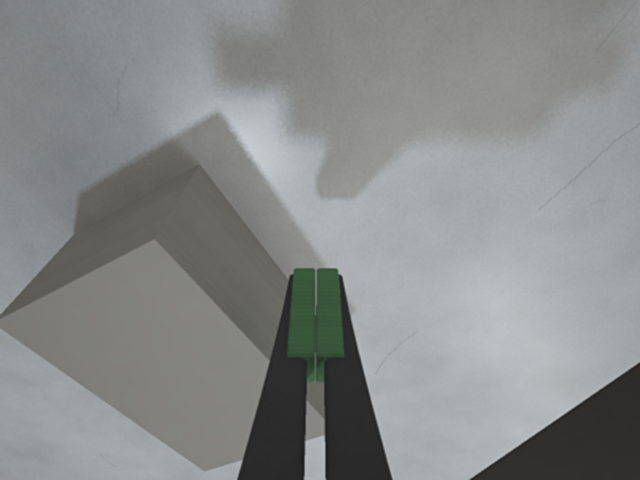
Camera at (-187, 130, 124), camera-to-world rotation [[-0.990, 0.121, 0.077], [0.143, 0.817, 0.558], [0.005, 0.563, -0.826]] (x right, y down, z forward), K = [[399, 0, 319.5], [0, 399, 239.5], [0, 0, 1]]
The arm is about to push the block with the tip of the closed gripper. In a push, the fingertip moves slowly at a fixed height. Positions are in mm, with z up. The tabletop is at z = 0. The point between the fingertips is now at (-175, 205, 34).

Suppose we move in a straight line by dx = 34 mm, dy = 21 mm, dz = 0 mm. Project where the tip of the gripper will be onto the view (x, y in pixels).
(222, 340)

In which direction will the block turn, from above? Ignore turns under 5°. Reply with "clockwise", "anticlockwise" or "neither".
neither
